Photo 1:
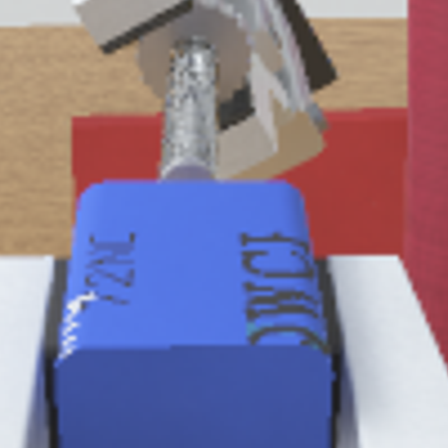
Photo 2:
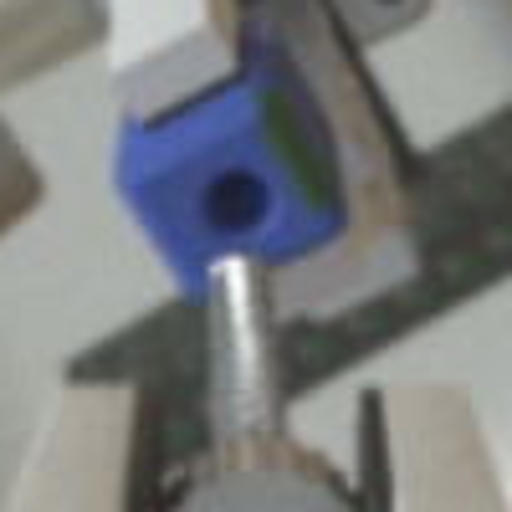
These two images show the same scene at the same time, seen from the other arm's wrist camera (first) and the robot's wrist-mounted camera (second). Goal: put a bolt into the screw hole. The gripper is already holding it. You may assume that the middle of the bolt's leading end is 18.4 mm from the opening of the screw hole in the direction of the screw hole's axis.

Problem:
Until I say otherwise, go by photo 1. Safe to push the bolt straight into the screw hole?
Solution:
Yes. It's lined up and straight, so push it straight in.
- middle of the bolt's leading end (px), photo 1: [188, 187]
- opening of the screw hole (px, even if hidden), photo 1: [193, 279]
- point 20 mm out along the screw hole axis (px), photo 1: [191, 178]
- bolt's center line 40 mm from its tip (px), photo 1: [194, 48]
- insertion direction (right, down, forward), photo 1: [0.04, 0.55, -0.83]
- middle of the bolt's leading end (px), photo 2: [240, 281]
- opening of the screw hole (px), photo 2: [239, 204]
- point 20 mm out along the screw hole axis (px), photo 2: [241, 293]
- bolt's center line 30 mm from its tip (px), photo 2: [254, 465]
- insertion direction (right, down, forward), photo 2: [-0.03, -0.57, 0.82]
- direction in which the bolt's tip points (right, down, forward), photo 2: [-0.05, -0.58, 0.81]
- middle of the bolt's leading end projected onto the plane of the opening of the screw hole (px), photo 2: [238, 201]
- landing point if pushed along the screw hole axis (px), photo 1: [189, 281]
